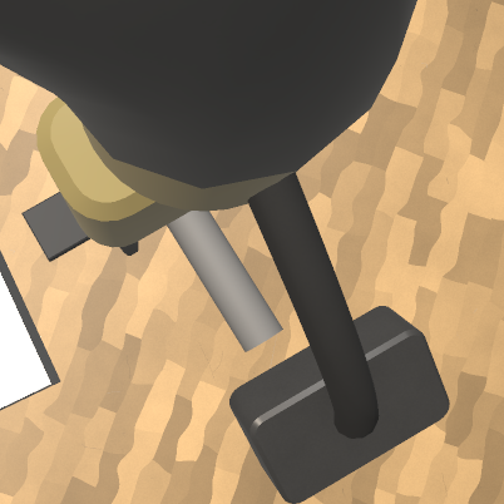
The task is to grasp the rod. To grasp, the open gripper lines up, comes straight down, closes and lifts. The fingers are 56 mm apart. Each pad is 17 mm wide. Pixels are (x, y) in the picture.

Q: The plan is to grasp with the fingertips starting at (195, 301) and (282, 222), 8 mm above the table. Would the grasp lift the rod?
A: Yes
